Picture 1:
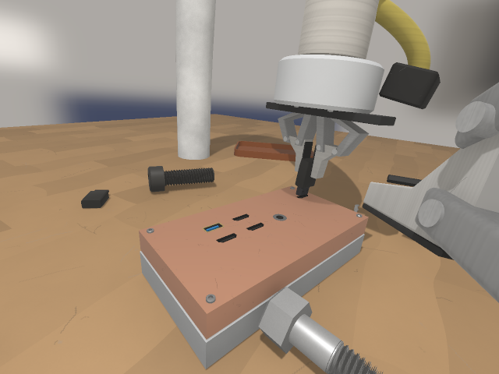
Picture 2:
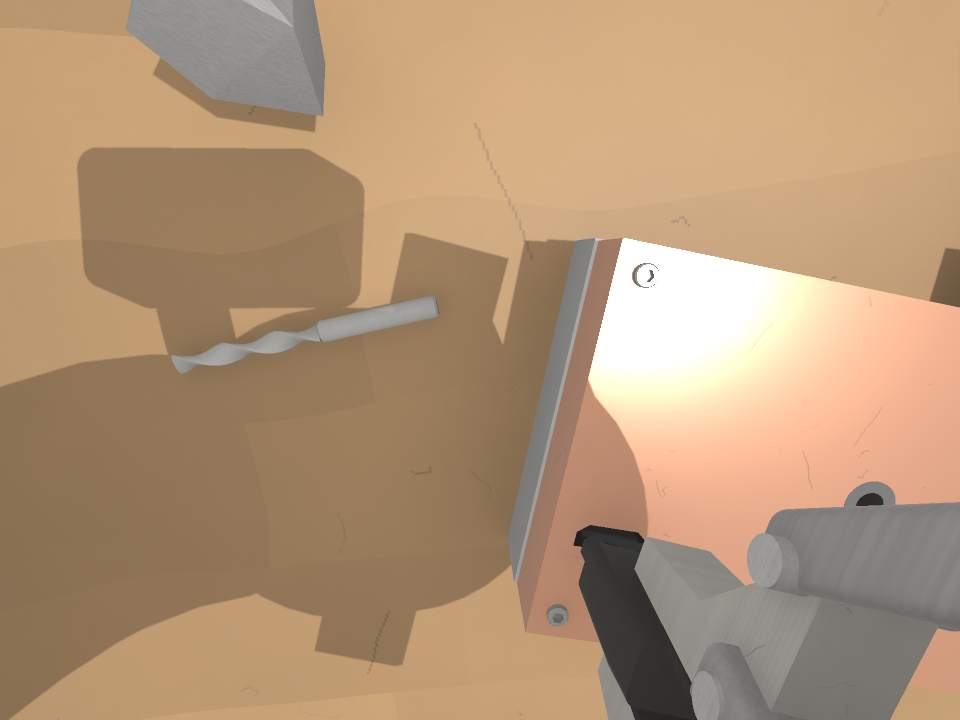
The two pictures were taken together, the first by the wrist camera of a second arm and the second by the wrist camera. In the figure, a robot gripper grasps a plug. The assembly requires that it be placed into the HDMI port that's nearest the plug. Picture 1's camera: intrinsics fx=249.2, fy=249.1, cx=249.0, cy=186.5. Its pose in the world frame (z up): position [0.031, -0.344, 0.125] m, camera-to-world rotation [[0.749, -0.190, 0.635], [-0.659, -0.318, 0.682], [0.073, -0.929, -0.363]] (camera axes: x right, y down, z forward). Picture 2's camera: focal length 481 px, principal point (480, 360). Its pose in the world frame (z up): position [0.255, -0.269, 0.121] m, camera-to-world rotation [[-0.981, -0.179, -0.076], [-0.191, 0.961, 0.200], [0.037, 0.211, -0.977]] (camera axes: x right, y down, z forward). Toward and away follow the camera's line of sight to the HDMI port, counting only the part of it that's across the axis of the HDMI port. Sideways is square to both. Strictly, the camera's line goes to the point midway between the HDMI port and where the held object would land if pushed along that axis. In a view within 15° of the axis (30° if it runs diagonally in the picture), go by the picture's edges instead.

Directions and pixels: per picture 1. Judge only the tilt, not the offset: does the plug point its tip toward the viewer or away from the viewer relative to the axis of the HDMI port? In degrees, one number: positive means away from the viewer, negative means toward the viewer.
1
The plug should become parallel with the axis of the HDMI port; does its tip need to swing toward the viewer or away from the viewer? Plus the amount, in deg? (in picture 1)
1° toward
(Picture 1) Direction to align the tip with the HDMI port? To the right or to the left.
Right
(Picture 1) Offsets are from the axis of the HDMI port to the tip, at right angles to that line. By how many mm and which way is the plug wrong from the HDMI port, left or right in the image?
0.7 mm left
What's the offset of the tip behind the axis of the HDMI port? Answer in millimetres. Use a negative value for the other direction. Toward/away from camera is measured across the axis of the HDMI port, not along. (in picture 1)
-0.4
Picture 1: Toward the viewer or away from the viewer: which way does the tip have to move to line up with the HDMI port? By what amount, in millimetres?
0.4 mm away
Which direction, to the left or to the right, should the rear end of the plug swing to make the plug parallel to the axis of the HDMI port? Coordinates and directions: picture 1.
Left
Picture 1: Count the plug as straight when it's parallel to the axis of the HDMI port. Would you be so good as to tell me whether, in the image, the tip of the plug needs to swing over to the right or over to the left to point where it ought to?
It needs to swing 5° over to the right.
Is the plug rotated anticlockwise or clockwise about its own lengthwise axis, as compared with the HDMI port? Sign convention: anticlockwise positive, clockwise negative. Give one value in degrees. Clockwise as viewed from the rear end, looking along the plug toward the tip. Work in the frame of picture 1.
-3
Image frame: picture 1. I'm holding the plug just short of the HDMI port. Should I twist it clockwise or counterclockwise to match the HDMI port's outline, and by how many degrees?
Counterclockwise, 3 degrees.
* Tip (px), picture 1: (302, 194)
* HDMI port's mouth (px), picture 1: (302, 196)
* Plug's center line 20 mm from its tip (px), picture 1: (307, 174)
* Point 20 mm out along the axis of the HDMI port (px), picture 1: (306, 176)
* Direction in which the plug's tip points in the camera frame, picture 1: [-0.14, 0.91, 0.39]
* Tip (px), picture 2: (617, 548)
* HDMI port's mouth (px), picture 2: (611, 539)
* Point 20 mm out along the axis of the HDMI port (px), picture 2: (649, 612)
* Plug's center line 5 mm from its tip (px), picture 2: (625, 562)
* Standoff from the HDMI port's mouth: 2.2 mm
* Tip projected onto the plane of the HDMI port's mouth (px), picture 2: (614, 541)
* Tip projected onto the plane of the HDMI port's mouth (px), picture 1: (302, 196)
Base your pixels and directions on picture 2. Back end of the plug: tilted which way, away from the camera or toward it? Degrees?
Toward the camera, 4°
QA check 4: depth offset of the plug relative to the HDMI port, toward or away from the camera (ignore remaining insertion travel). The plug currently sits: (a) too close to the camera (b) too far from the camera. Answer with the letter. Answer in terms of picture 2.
b
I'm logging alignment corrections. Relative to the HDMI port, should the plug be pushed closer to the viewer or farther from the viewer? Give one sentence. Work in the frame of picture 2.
It should be pushed closer to the viewer.
